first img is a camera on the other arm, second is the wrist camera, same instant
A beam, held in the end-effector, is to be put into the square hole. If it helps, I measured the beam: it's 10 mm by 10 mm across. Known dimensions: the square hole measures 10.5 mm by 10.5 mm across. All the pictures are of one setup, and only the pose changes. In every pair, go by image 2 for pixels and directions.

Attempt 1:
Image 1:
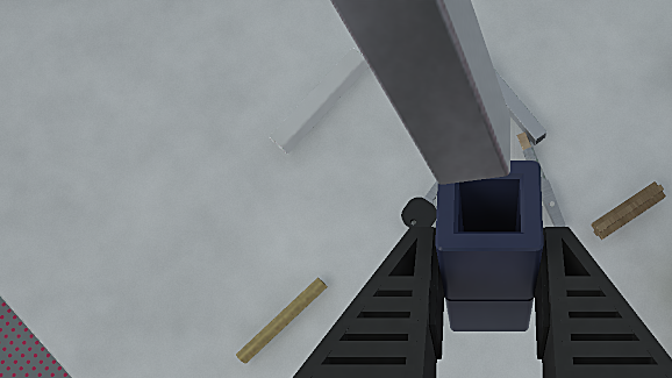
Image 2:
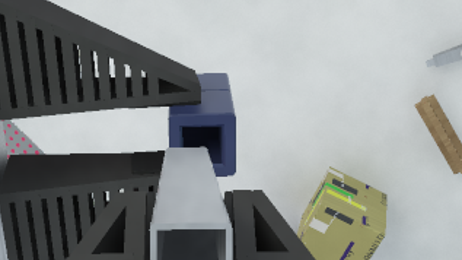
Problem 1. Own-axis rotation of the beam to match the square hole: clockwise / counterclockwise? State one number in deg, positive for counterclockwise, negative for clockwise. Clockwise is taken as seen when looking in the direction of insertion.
1
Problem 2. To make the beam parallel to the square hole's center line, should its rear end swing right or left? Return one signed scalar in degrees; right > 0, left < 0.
-1
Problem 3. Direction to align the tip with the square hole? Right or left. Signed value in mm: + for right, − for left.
4.1
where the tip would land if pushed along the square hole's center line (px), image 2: [186, 139]
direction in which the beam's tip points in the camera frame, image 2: [0.00, -0.24, 0.97]

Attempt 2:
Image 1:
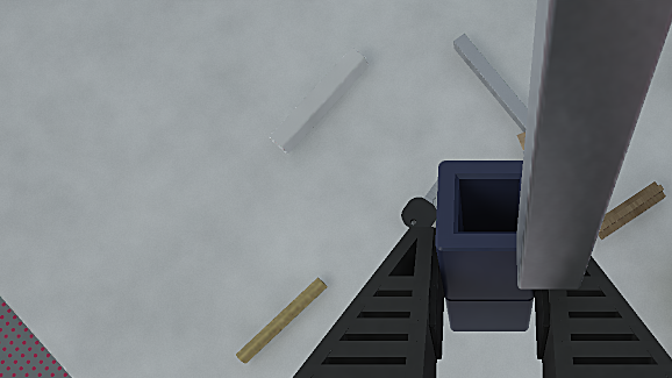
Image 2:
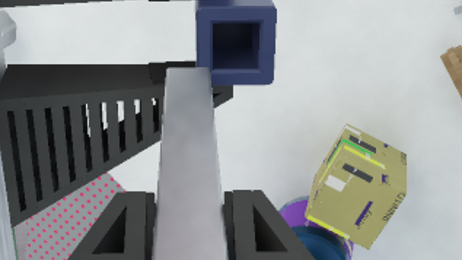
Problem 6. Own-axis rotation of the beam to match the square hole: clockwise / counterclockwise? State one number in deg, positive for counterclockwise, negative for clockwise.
0
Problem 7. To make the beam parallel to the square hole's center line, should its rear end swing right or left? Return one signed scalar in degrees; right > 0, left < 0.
0
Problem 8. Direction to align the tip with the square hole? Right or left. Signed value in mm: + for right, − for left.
11.9
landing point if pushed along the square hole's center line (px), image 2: [188, 88]
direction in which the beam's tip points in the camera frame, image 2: [0.00, -0.50, 0.87]

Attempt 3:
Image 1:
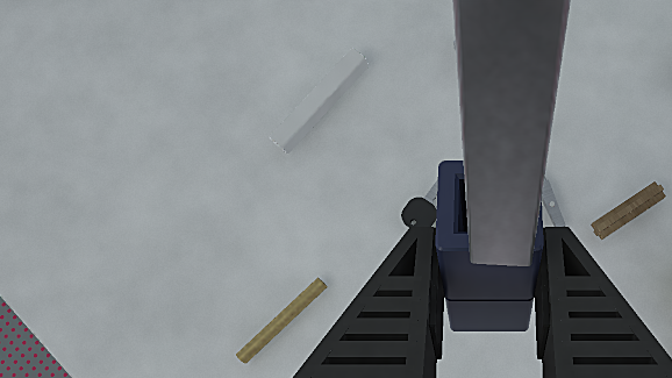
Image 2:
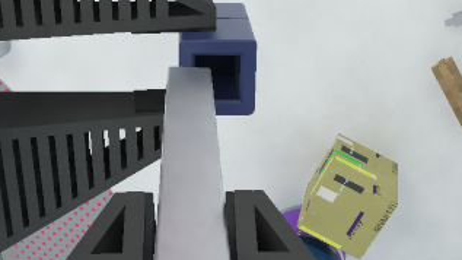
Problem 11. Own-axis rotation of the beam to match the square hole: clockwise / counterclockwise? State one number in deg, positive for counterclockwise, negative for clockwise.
4
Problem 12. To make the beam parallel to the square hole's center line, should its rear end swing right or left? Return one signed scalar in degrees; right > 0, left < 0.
0
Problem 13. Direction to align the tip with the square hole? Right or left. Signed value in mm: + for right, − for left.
6.8
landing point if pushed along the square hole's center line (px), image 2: [188, 88]
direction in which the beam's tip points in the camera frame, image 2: [0.00, -0.50, 0.86]

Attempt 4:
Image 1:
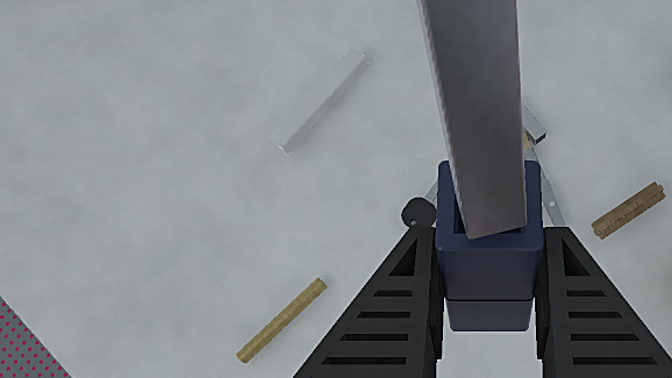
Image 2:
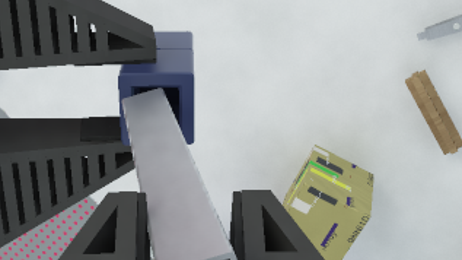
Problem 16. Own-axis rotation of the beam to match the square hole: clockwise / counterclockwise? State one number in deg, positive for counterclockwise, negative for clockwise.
-14
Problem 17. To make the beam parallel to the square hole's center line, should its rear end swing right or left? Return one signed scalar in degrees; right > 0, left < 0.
-6
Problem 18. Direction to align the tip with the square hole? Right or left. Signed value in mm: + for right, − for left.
2.1
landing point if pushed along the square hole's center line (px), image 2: [147, 111]
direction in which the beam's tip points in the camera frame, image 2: [-0.12, -0.42, 0.90]

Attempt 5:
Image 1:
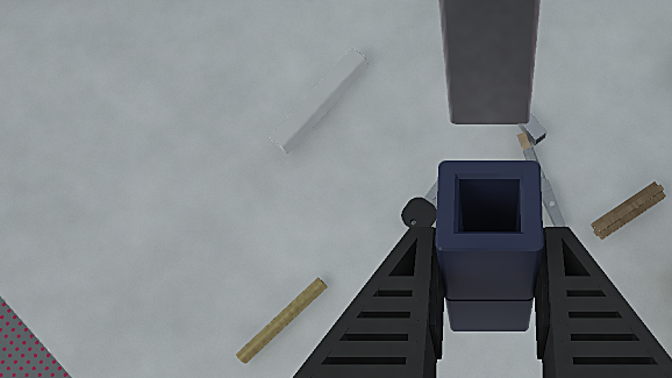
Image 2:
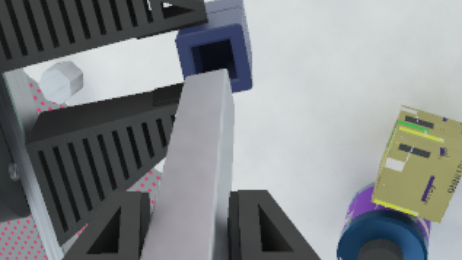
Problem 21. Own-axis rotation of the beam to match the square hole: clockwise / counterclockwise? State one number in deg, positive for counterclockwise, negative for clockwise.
0
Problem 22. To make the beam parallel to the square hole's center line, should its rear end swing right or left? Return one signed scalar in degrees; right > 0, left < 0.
0
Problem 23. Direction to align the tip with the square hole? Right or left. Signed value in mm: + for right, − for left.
0.0
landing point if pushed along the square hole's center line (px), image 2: [214, 63]
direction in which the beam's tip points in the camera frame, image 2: [0.07, -0.49, 0.87]

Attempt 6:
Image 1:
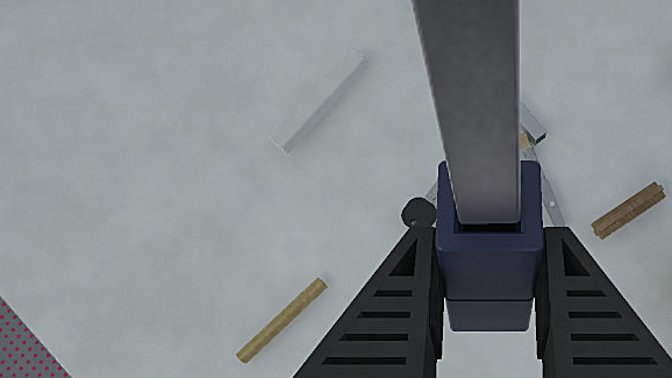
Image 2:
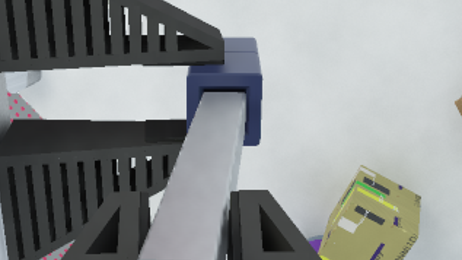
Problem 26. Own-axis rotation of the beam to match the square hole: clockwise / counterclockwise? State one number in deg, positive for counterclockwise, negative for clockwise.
0
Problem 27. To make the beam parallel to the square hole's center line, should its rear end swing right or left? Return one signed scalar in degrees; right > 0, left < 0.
4
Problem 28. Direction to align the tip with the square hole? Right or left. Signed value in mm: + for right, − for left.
0.0
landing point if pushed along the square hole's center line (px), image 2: [224, 110]
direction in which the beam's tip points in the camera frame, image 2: [0.11, -0.42, 0.90]
